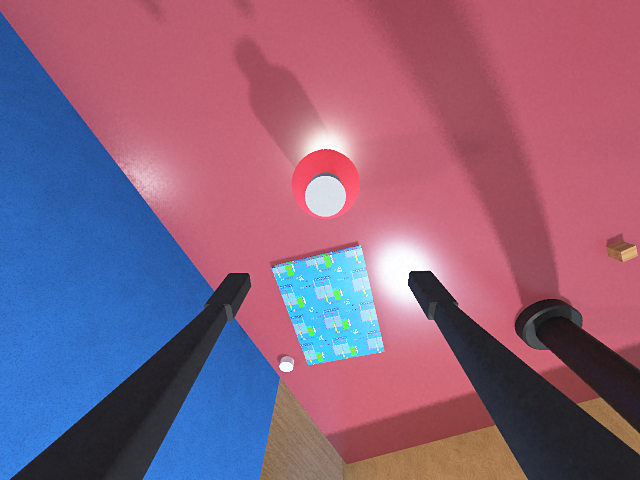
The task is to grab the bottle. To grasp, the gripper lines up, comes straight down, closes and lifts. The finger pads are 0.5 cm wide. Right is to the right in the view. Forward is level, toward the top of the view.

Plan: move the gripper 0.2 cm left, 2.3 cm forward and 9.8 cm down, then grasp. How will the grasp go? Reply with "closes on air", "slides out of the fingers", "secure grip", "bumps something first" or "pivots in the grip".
secure grip
